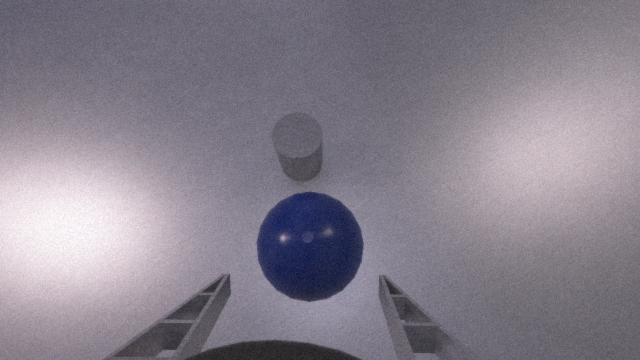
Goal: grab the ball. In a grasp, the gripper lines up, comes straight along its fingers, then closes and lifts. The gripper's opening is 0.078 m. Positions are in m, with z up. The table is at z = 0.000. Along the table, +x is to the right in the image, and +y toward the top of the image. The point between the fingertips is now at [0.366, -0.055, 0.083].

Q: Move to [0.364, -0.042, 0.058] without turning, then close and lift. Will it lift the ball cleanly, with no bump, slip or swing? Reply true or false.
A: false

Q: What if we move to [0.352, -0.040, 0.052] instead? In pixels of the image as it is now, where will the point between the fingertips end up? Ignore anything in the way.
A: [286, 259]

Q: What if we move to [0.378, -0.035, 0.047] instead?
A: [326, 253]

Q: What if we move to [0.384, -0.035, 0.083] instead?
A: [337, 247]

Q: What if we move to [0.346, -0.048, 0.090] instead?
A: [264, 271]
